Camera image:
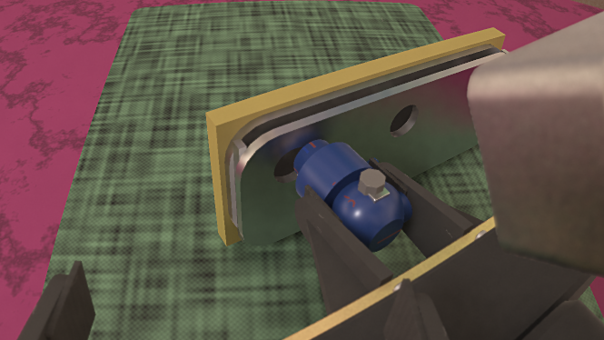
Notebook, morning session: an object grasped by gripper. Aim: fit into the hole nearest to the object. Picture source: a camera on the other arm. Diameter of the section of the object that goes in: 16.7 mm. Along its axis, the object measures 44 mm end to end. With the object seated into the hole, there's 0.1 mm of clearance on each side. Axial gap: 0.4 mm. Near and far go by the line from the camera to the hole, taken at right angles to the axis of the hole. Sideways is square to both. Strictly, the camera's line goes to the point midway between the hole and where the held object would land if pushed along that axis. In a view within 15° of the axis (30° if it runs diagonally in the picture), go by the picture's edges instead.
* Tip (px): (311, 156)
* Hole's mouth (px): (293, 165)
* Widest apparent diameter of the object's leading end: 42 px
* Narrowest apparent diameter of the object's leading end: 24 px
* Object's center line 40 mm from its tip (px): (378, 227)
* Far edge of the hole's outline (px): (302, 174)
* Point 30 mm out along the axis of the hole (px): (339, 219)
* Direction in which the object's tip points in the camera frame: [-0.50, -0.61, 0.62]
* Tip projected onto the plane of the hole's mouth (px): (310, 156)
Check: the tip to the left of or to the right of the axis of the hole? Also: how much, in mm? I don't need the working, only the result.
Right, 7.2 mm
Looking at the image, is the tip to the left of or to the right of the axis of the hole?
Right
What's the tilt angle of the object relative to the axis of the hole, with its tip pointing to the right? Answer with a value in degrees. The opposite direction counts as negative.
-1
